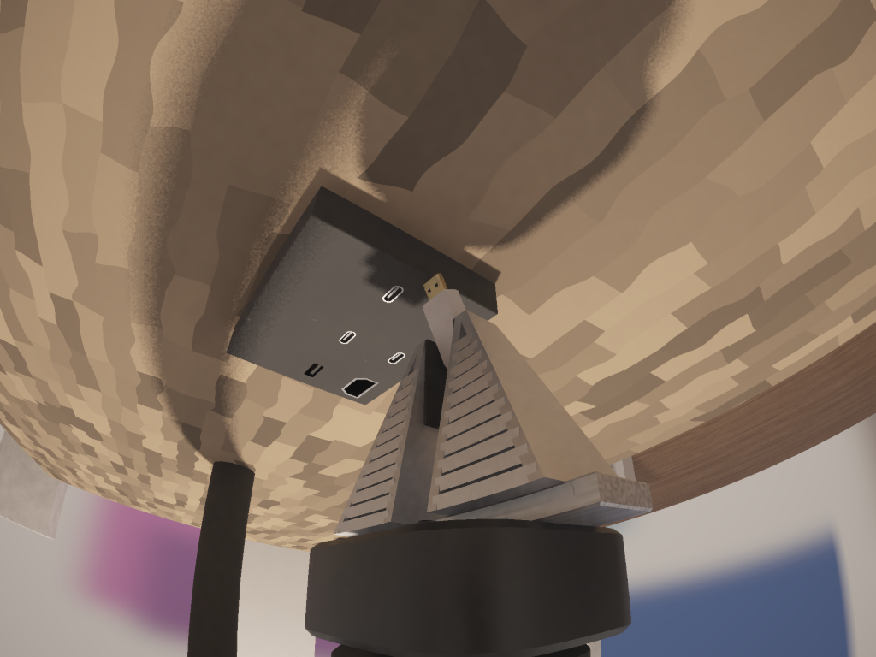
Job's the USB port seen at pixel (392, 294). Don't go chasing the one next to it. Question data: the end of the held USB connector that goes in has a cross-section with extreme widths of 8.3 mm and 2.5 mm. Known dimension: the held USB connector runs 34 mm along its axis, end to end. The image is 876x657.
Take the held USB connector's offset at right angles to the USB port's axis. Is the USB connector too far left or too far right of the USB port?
right
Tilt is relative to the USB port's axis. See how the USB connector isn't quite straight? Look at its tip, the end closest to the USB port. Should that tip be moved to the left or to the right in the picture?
Right
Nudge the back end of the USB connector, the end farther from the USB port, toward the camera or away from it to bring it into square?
Toward the camera
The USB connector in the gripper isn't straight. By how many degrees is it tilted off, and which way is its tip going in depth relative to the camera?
17°, tip toward the camera
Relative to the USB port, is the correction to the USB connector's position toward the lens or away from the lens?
Away from the lens
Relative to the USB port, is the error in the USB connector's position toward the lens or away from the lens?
Toward the lens
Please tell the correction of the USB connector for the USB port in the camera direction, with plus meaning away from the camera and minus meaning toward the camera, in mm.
+9.5 mm
